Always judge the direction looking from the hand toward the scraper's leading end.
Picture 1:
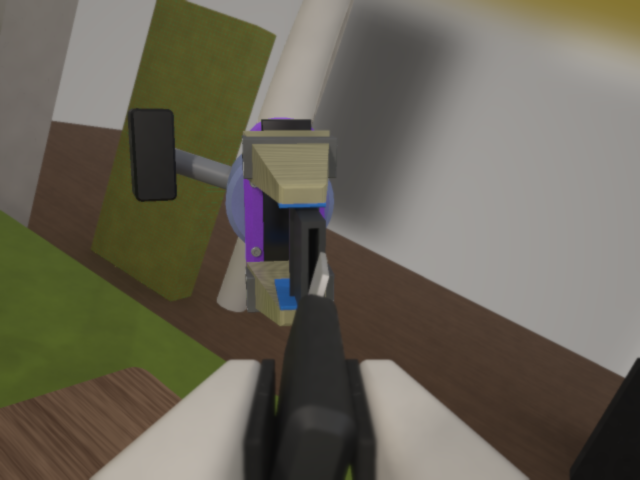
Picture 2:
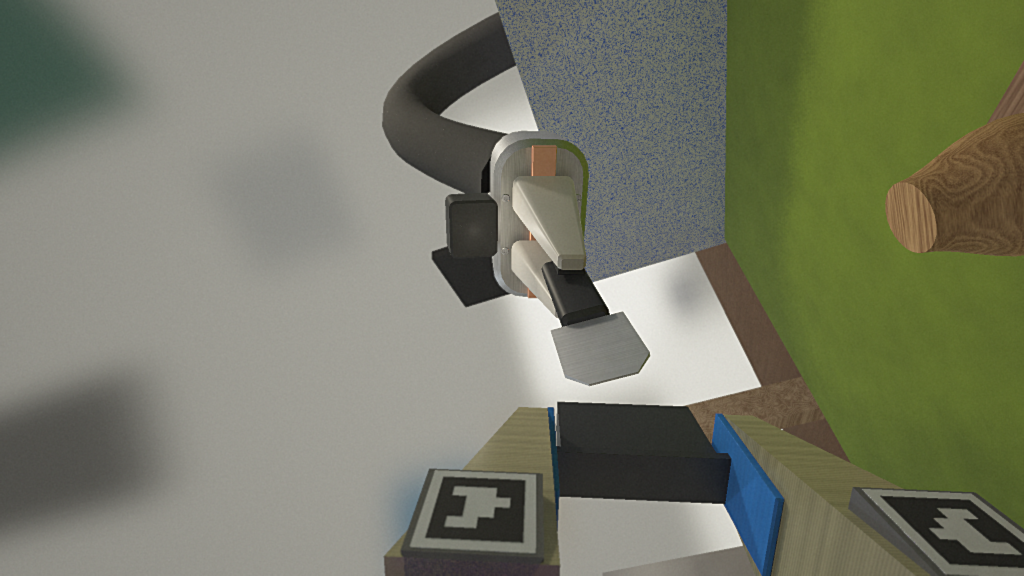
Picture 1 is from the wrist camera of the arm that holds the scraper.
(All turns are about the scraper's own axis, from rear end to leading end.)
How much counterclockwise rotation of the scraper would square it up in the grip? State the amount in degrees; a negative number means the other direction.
+15
